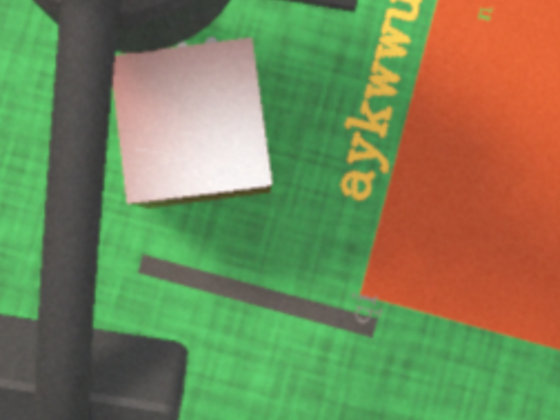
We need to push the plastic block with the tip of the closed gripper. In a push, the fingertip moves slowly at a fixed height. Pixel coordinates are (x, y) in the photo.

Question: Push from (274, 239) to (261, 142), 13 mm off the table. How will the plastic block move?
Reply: It slides, and turns counterclockwise by about 35° (seen from above).
